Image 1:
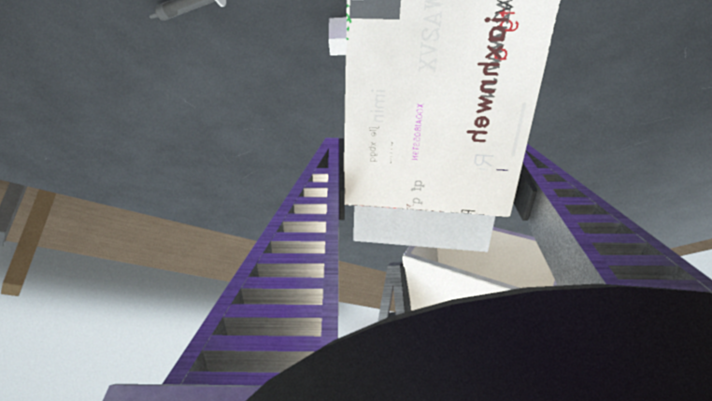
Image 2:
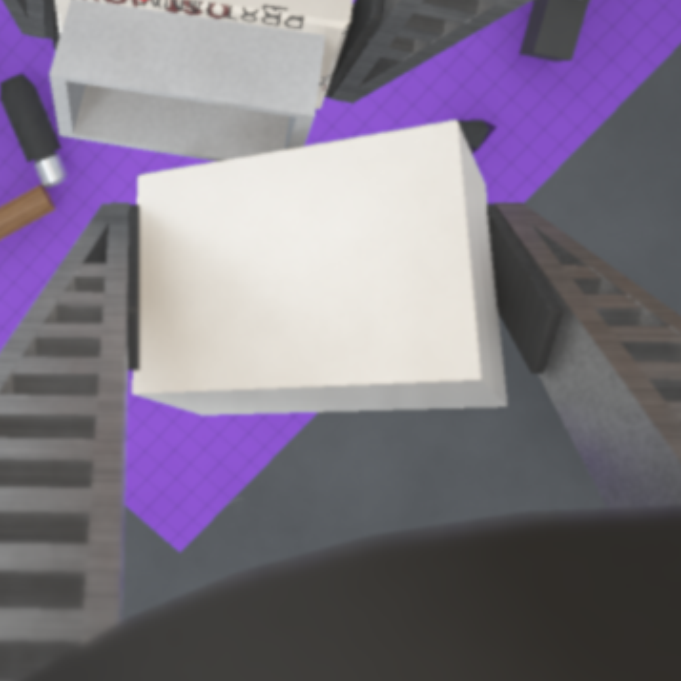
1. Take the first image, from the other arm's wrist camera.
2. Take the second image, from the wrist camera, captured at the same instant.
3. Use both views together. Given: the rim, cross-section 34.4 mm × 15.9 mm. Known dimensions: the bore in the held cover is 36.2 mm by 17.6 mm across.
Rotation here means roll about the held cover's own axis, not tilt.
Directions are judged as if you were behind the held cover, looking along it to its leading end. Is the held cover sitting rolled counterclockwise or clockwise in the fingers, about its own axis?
counterclockwise
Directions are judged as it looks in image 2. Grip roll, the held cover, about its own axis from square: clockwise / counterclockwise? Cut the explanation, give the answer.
counterclockwise
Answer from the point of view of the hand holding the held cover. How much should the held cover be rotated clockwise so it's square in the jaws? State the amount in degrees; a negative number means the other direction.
+27
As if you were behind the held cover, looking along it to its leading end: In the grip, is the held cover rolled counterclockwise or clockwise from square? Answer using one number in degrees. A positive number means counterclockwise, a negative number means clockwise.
+27
